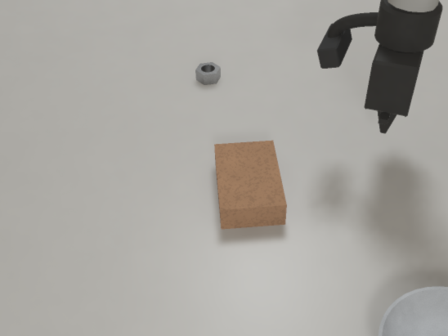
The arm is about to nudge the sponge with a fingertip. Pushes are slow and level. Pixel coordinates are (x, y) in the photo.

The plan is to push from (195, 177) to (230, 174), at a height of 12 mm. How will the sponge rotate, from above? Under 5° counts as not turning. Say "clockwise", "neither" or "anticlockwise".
clockwise
